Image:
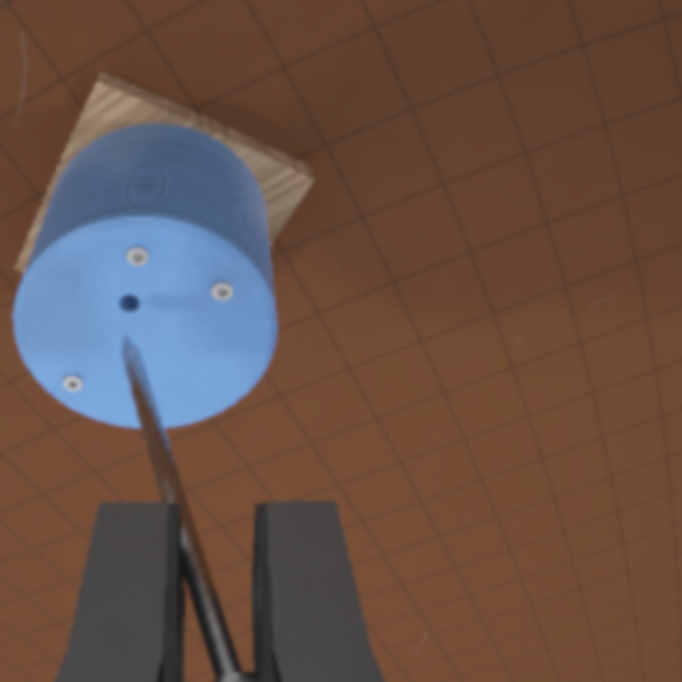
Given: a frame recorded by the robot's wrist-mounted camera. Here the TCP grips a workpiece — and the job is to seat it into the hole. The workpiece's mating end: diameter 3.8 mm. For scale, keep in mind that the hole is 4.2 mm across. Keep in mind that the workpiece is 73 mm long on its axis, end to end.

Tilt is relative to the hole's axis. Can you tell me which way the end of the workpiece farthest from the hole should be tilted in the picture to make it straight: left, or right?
Left
